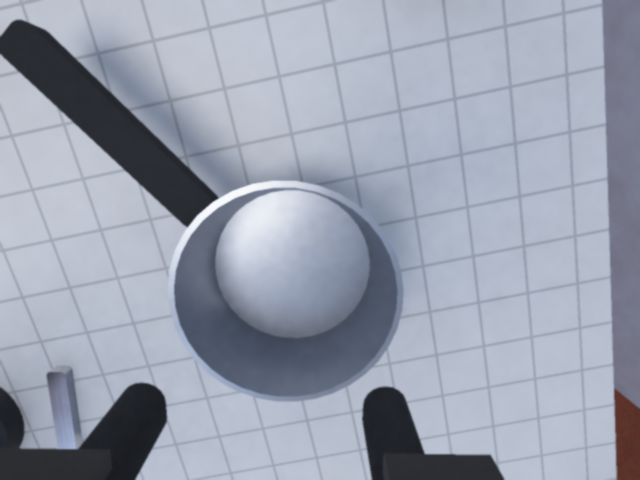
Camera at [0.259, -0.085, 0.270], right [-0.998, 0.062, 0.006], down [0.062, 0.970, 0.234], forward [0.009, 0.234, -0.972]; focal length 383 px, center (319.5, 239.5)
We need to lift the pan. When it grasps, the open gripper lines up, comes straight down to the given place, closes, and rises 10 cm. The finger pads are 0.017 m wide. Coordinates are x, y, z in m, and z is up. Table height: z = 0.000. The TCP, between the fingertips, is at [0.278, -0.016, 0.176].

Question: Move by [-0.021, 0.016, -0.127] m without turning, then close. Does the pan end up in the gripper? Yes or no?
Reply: No
